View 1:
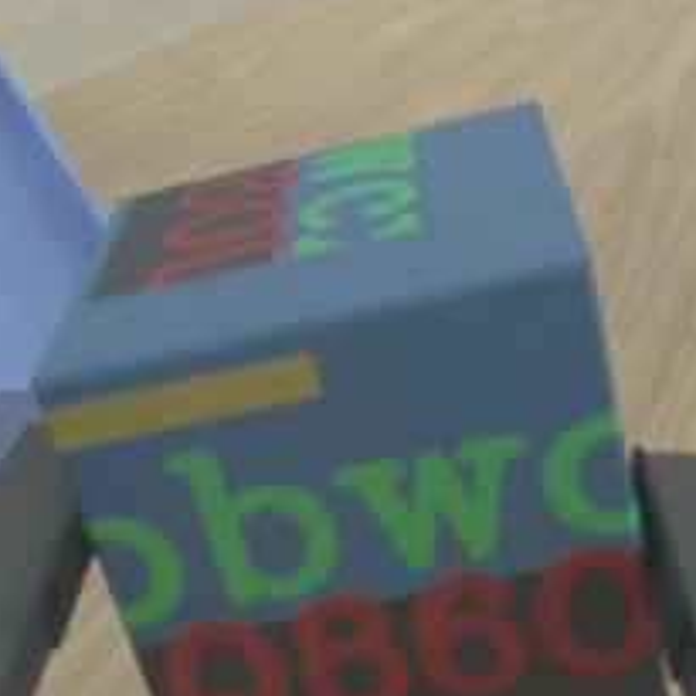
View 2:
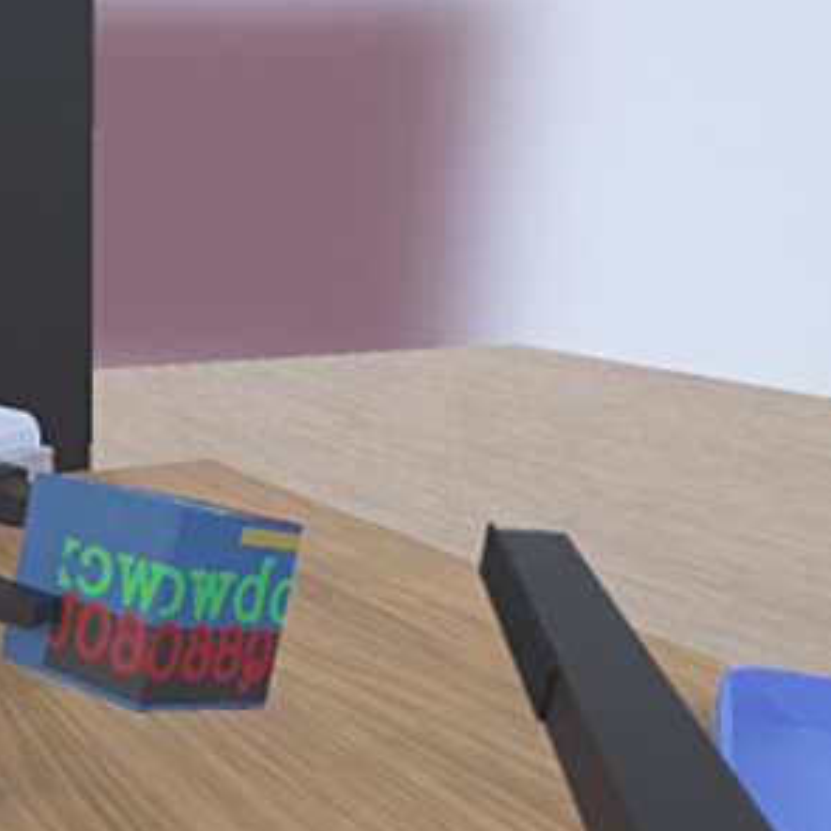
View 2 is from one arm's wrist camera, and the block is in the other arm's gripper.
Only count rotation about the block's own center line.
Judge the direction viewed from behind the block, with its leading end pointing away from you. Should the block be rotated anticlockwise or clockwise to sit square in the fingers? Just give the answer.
clockwise

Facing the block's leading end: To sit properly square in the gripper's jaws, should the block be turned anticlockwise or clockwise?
anticlockwise

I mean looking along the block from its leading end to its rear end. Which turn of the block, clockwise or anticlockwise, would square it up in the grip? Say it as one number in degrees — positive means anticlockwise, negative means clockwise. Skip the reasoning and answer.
16

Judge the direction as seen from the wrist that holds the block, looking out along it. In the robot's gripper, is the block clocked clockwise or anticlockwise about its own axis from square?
anticlockwise

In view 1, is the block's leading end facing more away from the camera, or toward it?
away
